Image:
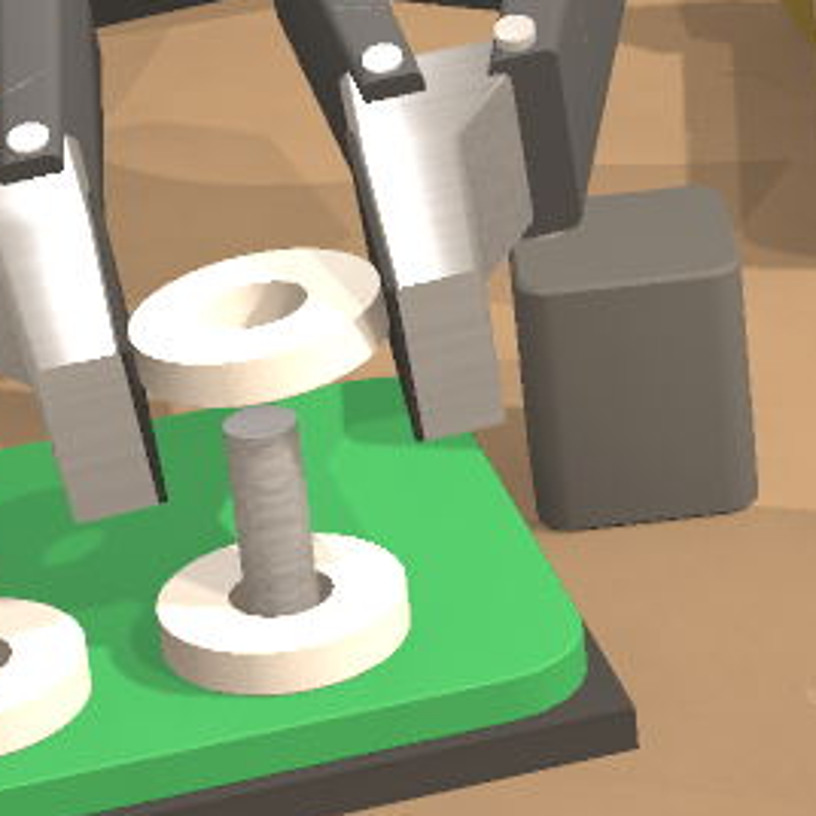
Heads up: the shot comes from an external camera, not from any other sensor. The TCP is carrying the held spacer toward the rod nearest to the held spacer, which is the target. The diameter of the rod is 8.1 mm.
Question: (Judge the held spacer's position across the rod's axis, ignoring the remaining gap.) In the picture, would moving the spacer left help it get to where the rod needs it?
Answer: Yes
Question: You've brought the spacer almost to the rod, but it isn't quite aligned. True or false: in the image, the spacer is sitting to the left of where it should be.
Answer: False
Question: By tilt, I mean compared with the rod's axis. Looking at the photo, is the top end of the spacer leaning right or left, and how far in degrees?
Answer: Left, 5°
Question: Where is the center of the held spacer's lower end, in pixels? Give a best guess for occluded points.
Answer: (264, 349)
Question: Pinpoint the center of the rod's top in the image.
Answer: (260, 421)
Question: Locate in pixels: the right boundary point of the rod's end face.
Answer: (297, 417)
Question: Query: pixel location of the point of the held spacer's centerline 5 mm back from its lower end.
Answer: (255, 308)
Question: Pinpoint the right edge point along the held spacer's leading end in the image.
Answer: (389, 323)
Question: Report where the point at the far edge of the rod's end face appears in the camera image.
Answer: (258, 406)
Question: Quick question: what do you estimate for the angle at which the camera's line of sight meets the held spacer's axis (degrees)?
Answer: 66
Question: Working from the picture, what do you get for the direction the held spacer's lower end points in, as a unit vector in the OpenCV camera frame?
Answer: [0.15, 0.91, 0.39]
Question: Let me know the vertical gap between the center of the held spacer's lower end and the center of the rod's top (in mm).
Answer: 8.5
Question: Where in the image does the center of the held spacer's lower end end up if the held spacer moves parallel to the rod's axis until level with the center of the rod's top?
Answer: (273, 420)
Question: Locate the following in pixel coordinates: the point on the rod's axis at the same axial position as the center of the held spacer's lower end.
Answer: (251, 351)
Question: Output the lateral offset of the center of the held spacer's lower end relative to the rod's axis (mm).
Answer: 1.4
